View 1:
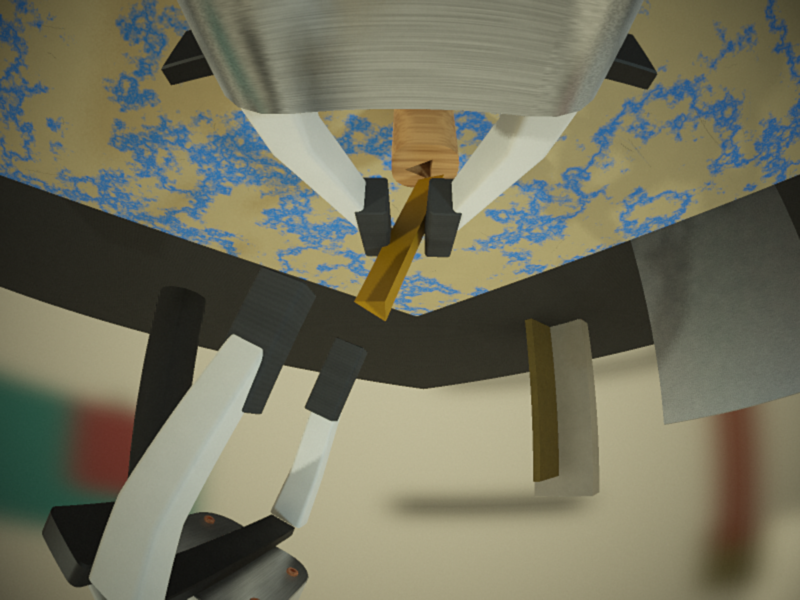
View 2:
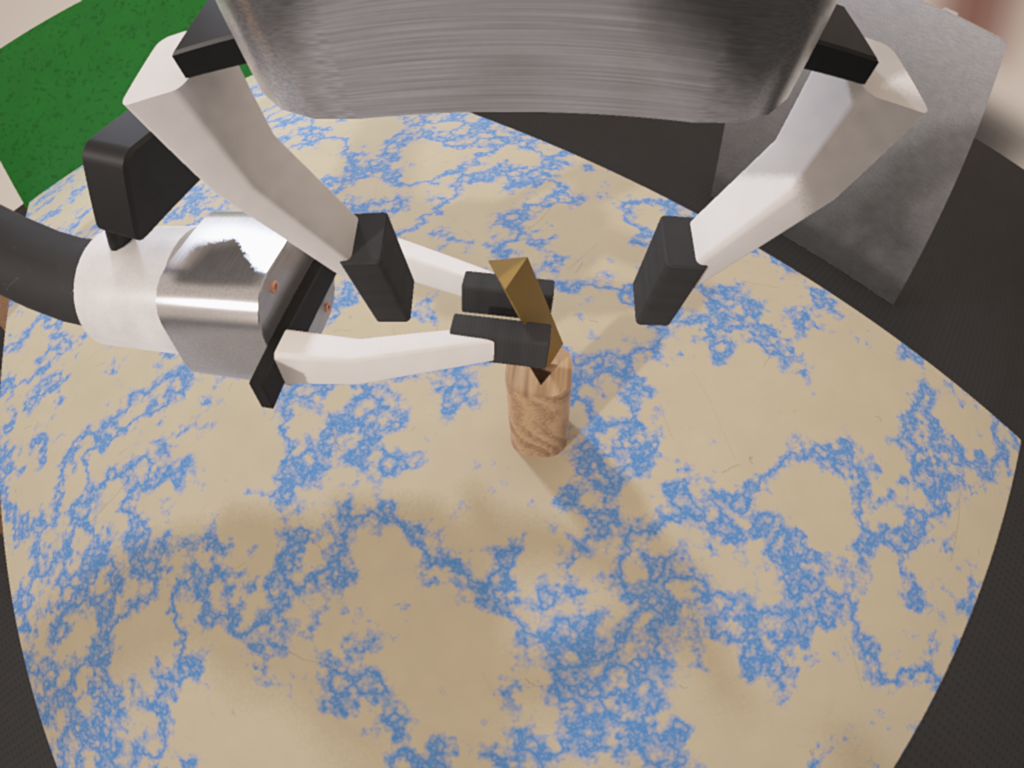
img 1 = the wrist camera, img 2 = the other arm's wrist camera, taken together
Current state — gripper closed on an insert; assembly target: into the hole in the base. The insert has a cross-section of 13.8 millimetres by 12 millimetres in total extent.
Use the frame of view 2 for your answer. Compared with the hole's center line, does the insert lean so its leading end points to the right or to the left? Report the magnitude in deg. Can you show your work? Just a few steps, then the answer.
Leading end at (548, 352)
50 mm back along its center line: (522, 300)
If it were straight, that would be at (548, 266)
The difference has a component of 25.6 px to the left
At about 2.66 px/mm, that's 25.6 / 2.66 = 9.6 mm
Its tail end leans asin(9.6 / 50) = 11° that way, so its leading end points to the right
Answer: Right, 11°

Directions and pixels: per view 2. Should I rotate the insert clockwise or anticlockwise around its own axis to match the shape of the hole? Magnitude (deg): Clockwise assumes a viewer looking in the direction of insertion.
0°

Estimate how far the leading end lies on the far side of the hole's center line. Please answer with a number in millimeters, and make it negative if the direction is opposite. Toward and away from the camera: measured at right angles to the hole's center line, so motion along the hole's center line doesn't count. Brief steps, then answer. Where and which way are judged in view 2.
View 2: leading end at (548, 352), hole at (542, 370)
View 1: leading end at (434, 183), hole at (422, 169)
Let g be the gap along the axis, d the offset away from view 2's camera, and s the offset to the right in view 2
s ≈ 2.7 mm
In view 2 it looks 8.2 mm out along the axis: 0.63 g + 0.77 d - 0.01 s = 8.2
In view 1 it looks 5.3 mm across the axis (right is positive): 1.0 d + 0.01 s = 5.3
Solving: g = 6.6 mm, d = 5.3 mm
Answer: 5.3

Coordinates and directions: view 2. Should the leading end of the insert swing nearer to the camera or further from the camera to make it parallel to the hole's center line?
Nearer

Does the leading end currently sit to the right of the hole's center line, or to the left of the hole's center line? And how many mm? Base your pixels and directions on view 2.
Right, 2.7 mm
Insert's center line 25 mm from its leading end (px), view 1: (417, 218)
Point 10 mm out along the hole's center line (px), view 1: (423, 185)
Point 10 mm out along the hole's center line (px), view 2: (542, 356)
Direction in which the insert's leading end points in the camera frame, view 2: [0.25, 0.33, 0.91]
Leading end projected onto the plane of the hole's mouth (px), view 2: (548, 361)
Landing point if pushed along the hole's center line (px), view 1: (433, 173)
